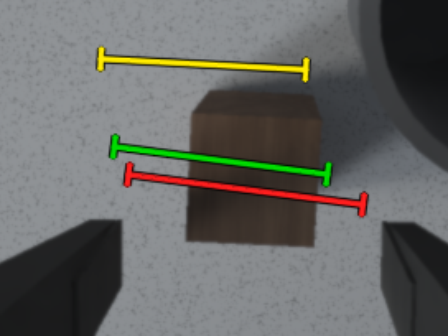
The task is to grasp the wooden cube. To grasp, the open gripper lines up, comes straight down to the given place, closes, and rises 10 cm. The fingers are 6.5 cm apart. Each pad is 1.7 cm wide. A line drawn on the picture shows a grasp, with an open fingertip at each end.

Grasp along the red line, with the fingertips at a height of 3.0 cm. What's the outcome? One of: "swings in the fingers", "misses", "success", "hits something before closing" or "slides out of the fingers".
success
